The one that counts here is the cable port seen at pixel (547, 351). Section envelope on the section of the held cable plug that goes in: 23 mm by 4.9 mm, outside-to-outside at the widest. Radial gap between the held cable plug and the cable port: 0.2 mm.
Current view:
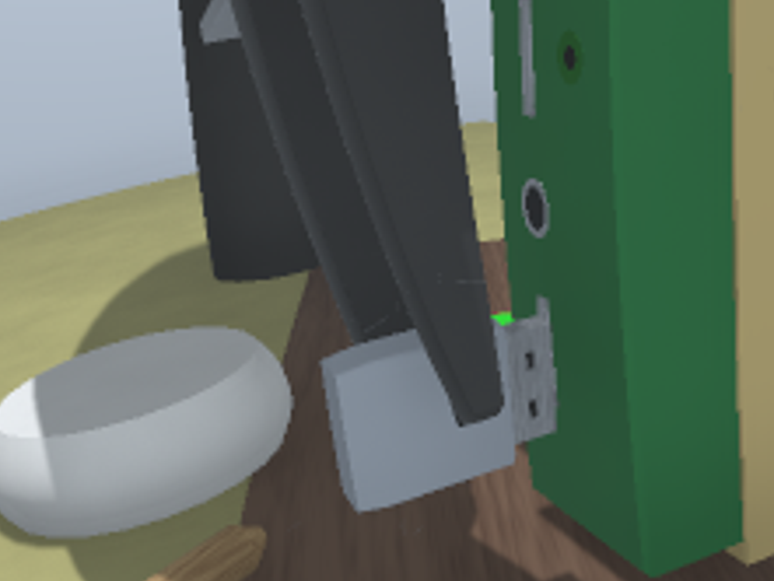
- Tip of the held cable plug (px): (548, 373)
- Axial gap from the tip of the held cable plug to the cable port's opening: 6.5 mm
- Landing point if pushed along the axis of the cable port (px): (577, 365)
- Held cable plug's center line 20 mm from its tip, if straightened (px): (453, 401)
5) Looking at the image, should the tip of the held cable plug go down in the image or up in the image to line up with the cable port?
Up
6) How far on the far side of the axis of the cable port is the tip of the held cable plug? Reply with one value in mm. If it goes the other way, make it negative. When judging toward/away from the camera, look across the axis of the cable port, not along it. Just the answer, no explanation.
-12.9
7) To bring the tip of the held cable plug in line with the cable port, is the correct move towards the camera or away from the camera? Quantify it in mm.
12.9 mm away
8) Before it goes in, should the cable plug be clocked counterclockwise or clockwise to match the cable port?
counterclockwise
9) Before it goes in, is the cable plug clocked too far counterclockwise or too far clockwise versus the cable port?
clockwise
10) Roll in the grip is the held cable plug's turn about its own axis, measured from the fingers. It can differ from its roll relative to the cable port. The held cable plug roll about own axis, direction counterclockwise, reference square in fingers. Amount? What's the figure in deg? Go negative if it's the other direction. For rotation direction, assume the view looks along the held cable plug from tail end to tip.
-28
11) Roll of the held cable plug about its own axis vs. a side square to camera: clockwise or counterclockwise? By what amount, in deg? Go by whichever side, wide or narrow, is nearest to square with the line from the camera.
28° clockwise
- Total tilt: 1°
